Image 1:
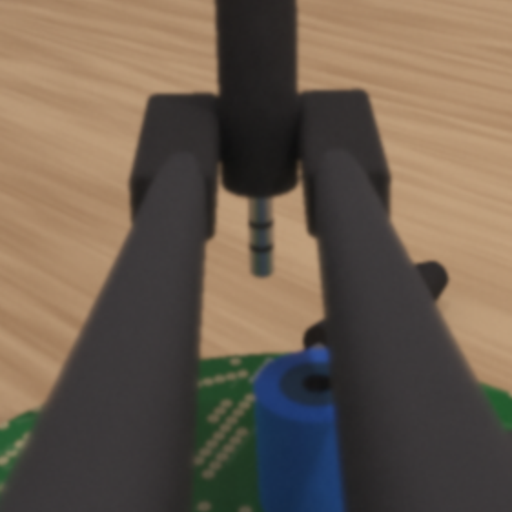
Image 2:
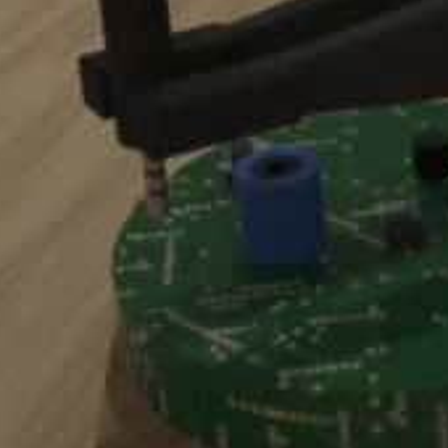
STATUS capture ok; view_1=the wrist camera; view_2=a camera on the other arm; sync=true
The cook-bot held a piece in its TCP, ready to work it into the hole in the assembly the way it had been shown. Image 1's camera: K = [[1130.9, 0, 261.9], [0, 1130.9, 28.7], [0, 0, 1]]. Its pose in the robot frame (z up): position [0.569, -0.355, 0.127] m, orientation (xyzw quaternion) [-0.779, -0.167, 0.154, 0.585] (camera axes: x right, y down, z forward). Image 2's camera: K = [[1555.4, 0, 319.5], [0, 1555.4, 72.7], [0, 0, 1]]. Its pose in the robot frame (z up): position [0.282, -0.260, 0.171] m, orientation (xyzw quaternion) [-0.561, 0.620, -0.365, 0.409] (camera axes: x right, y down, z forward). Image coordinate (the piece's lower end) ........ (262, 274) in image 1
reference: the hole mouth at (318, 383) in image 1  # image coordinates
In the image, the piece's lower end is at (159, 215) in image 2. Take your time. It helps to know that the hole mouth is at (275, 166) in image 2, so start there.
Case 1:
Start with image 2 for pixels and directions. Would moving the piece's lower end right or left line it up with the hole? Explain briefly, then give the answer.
Tip at (159, 215), hole at (275, 166)
Gap along the axis ≈ 1.6 mm
Pushed straight in, it lands at (161, 224)
Its miss has a component of 121.6 px left
Scale that way ≈ 6.0 px/mm
Offset = 121.6 / 6.0 = 20.3 mm
Final answer: Right
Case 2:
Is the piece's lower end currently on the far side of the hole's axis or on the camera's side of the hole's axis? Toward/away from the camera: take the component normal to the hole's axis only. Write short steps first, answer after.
Image 2: tip at (159, 215), hole at (275, 166)
Image 1: tip at (262, 274), hole at (318, 383)
Let g be the gap along the axis, d the offset away from image 2's camera, and s the offset to the right in image 2
s ≈ -20.3 mm
In image 2 it looks -5.6 mm out along the axis: 0.89 g + 0.45 d + 0.02 s = -5.6
In image 1 it looks -7.2 mm across the axis (right is positive): 0.94 d - 0.33 s = -7.2
Solving: g = 1.6 mm, d = -14.8 mm
Final answer: Camera's side
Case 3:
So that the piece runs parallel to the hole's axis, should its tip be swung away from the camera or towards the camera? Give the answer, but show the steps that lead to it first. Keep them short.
If it were straight, the piece would be seen about 62° from end-on
It's seen about 64° from end-on
Its top leans 64 - 62 = 2° away from the camera, so its tip points towards the camera
Final answer: Away
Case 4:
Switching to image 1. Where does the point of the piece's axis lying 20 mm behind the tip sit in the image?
(259, 139)
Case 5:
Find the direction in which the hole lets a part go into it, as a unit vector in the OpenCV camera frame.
[0.04, 0.96, 0.27]
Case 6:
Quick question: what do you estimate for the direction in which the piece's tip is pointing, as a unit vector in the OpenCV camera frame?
[0.02, 0.95, 0.31]
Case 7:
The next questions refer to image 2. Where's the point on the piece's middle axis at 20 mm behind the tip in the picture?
(145, 101)
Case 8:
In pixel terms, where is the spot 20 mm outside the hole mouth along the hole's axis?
(262, 59)
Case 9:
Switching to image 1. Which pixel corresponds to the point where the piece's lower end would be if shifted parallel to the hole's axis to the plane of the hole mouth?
(262, 284)
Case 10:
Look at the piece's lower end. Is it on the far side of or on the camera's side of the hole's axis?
Far side
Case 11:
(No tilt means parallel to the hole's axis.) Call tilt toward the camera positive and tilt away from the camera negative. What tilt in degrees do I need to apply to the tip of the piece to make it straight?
+2°
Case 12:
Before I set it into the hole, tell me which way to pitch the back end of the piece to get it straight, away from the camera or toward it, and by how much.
Away from the camera by 2°
